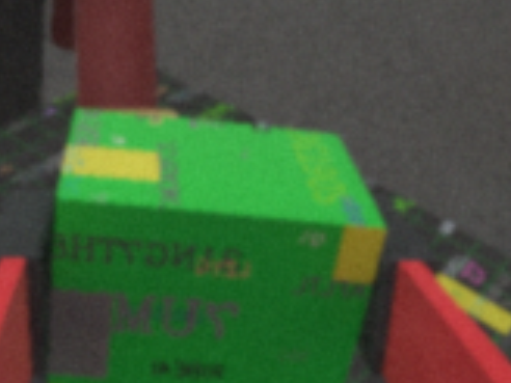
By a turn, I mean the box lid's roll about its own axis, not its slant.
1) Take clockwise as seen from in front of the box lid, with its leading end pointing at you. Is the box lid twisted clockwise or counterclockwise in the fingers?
counterclockwise

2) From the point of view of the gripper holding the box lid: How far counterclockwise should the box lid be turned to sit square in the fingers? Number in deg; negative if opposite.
5

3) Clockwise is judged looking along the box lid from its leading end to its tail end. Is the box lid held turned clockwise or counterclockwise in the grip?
counterclockwise
